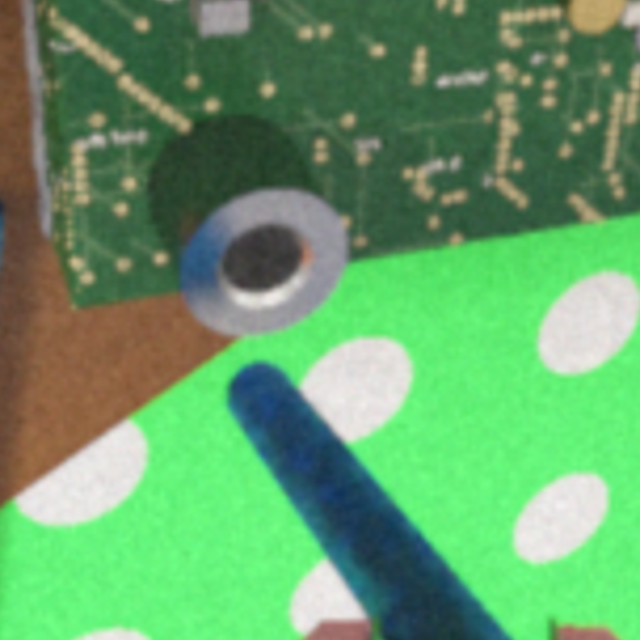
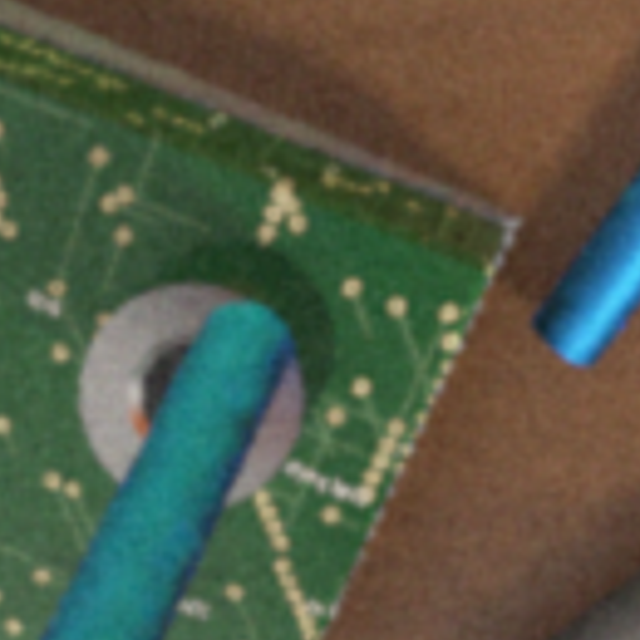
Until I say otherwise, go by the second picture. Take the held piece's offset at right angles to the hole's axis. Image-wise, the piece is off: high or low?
High

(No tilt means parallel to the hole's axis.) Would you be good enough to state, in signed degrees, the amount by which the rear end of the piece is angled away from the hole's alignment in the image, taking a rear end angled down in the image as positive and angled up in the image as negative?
+21°

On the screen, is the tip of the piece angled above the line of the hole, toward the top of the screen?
Yes

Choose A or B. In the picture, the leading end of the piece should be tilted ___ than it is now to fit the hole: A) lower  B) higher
A

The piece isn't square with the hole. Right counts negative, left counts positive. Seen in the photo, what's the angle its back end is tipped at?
4°

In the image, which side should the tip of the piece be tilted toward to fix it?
Left

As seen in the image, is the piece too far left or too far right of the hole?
Too far right
